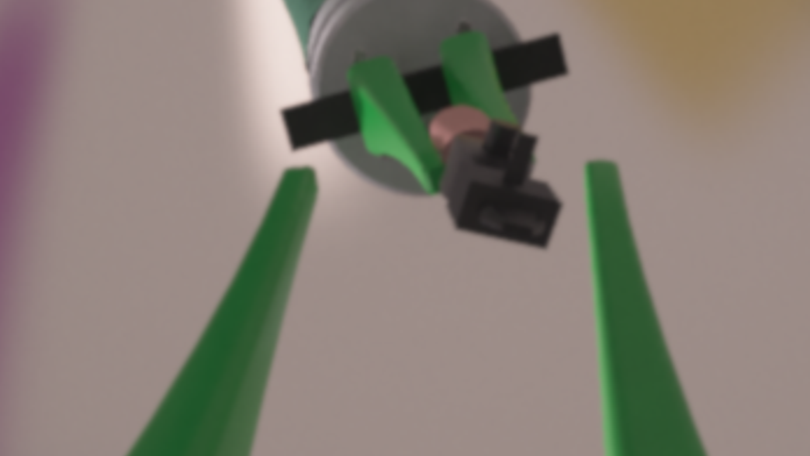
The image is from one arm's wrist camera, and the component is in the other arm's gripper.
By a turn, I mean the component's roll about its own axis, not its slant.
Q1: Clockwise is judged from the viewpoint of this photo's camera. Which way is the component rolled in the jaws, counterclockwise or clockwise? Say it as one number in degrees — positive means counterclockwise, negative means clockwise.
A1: -31.1

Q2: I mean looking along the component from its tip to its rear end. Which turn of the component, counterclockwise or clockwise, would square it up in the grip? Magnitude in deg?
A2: 31.1° counterclockwise

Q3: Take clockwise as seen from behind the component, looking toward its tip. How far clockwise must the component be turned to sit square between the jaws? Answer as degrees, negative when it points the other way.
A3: 31.1
